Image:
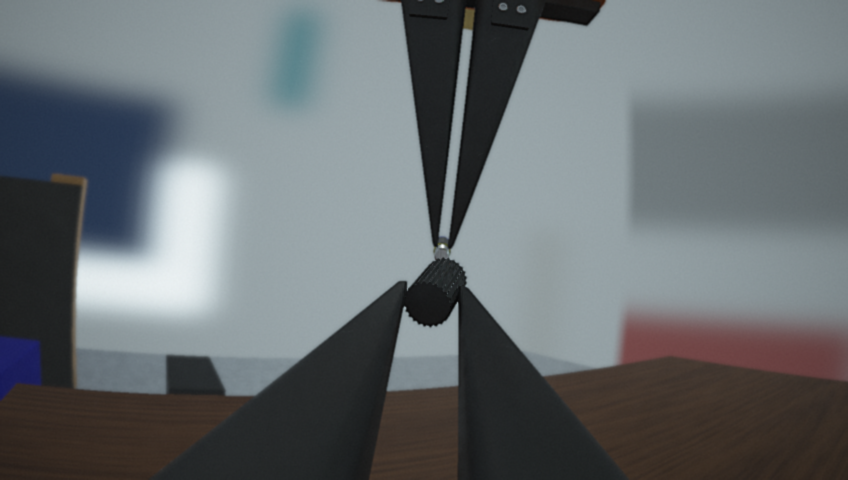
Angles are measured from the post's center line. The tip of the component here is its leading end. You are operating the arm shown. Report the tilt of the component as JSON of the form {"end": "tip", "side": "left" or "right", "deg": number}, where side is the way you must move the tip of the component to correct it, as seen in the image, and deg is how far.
{"end": "tip", "side": "left", "deg": 14}
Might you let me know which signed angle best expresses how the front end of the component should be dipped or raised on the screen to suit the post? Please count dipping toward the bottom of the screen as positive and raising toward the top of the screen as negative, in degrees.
+13°
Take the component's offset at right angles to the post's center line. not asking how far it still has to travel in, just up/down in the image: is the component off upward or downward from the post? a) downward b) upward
a
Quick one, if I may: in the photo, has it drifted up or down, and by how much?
Down, 3.5 mm
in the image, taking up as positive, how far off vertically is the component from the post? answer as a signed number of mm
-3.5 mm
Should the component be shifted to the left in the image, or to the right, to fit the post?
It should be shifted to the left.
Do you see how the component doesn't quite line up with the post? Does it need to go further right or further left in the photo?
It needs to go further left.
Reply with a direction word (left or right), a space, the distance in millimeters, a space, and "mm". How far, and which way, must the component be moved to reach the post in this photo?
left 1.6 mm
